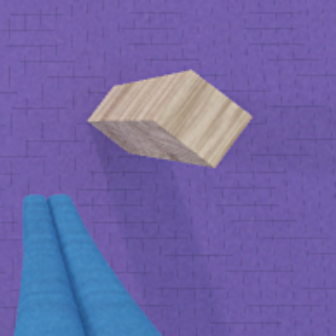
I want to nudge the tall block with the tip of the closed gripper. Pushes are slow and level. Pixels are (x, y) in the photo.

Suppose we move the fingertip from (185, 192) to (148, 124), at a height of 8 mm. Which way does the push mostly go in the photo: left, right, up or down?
up

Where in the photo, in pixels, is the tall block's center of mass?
(154, 119)

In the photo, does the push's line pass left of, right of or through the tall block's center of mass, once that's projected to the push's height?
Right of it

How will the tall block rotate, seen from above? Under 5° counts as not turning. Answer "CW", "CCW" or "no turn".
CCW
